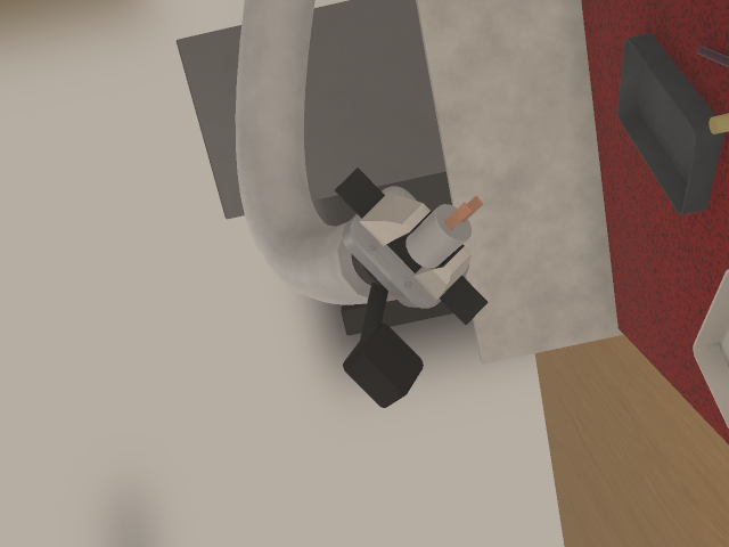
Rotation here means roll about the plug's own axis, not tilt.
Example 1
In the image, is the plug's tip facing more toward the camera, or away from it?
toward
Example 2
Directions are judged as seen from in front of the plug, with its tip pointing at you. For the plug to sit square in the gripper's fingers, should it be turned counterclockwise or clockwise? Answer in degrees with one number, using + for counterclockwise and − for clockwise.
+13
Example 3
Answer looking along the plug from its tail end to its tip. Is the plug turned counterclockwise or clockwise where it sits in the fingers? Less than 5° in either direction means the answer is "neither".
counterclockwise
